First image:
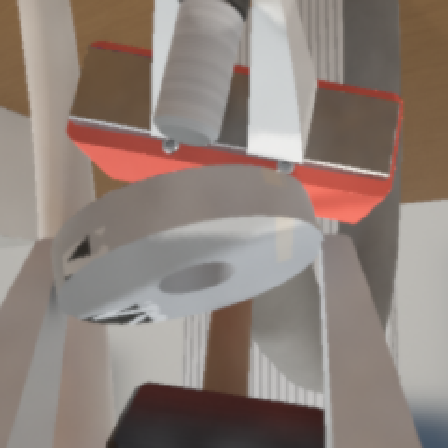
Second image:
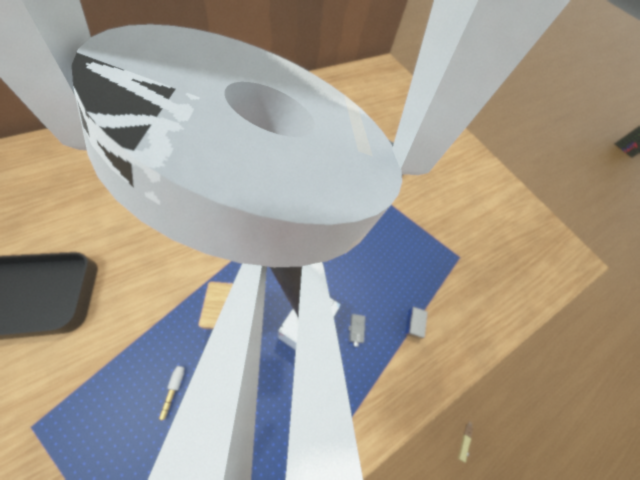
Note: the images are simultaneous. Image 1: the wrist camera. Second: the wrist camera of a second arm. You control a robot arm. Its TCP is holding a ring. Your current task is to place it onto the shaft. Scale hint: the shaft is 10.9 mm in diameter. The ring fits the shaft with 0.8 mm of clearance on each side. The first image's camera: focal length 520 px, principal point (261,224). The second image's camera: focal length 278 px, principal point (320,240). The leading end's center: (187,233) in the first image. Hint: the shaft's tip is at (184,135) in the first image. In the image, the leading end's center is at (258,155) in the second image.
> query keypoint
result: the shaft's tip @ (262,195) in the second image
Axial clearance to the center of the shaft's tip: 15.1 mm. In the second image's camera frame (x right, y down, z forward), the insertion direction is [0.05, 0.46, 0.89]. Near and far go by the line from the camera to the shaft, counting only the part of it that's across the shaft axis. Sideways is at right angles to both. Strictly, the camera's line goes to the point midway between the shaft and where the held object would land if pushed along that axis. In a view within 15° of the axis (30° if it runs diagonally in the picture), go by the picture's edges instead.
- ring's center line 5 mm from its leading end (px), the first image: (193,261)
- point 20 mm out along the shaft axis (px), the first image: (157,257)
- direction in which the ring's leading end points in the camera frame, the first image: [-0.27, -0.88, 0.38]
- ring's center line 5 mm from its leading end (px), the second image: (266,127)
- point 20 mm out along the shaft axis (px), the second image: (231,113)
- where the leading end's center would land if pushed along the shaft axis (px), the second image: (276,209)
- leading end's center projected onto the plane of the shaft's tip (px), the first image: (205,146)

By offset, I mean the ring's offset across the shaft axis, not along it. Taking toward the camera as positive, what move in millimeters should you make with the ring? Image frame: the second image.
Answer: -4.4 mm

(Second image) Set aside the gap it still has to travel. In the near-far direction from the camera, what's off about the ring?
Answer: It's too near the camera.

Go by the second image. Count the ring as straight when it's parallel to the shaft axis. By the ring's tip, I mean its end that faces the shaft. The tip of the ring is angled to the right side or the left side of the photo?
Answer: It is angled to the left side.

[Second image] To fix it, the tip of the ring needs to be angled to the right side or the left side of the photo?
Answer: It needs to be angled to the right side.

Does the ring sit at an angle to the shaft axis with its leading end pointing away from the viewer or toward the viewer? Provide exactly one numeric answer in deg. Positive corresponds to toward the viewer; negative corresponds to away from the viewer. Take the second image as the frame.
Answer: 4

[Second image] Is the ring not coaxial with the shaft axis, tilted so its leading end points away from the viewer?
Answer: no

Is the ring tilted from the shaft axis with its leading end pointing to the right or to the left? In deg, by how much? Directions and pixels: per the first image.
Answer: left, 23 degrees
